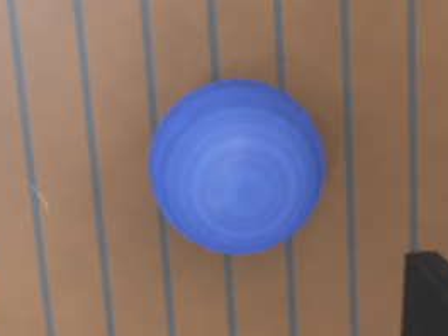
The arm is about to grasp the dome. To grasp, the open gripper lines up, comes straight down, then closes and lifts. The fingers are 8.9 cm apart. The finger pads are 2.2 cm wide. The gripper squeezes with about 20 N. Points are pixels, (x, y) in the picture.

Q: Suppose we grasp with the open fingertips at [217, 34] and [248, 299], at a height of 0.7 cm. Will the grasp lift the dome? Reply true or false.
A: true
